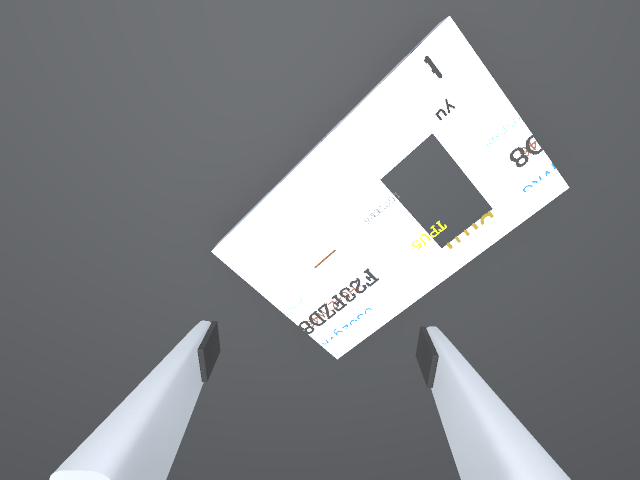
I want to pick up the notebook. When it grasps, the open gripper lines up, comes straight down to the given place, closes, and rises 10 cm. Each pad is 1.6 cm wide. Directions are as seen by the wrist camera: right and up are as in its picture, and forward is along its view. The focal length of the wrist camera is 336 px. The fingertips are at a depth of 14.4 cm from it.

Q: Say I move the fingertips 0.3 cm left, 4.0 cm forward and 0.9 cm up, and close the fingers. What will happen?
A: A finger hits the notebook on the way in.

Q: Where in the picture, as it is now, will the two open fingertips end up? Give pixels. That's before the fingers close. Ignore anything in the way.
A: (236, 299) and (391, 303)
